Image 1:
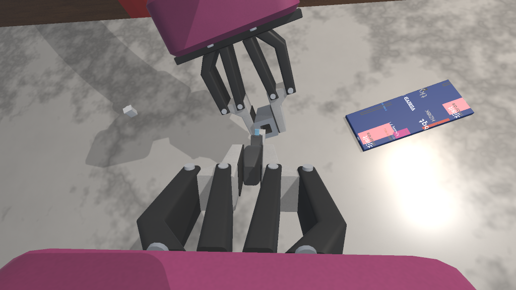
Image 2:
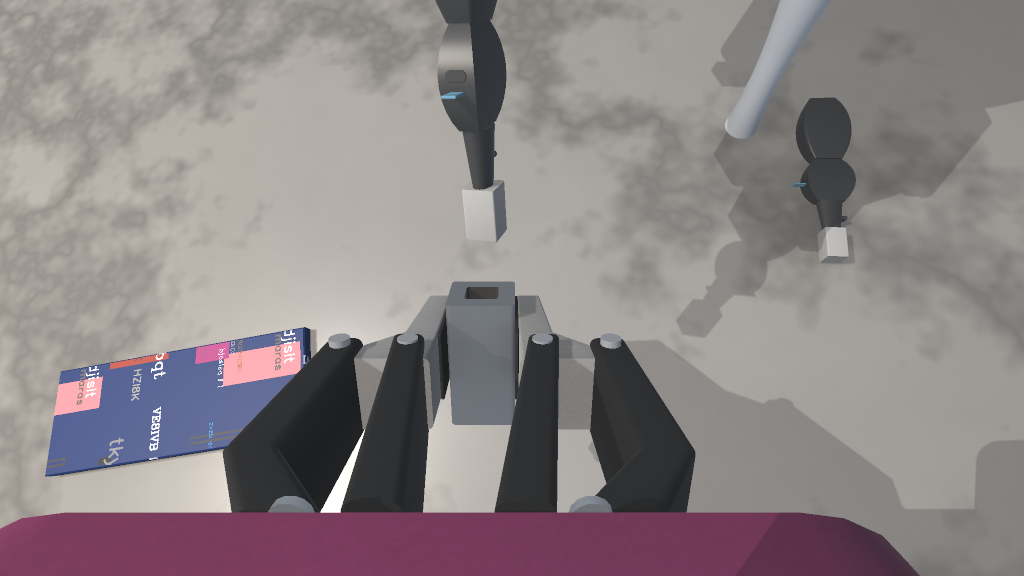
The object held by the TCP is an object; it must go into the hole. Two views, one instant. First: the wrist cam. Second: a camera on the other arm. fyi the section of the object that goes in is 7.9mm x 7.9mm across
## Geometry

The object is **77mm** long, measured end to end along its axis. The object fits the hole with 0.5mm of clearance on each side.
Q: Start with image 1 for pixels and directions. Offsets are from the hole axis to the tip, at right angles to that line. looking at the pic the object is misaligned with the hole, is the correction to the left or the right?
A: to the right
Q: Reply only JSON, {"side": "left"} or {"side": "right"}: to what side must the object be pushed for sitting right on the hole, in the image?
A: {"side": "right"}
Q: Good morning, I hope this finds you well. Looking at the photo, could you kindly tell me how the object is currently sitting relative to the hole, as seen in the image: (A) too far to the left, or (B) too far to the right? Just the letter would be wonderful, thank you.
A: A
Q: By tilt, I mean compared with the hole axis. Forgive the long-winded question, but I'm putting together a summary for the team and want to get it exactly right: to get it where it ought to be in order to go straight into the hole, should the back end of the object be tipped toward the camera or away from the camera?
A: Away
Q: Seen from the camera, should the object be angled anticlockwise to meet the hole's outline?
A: Yes
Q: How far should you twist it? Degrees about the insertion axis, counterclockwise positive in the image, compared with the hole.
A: +18.4
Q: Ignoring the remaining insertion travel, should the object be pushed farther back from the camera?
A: Yes.
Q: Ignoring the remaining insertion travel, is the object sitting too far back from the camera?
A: No.
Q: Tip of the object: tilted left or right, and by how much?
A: Right by 1.6°
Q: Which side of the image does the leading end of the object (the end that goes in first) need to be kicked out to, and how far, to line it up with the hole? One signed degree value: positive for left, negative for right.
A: 1.6°
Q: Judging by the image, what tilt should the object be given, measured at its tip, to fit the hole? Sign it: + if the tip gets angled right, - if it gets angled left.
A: -1.6°
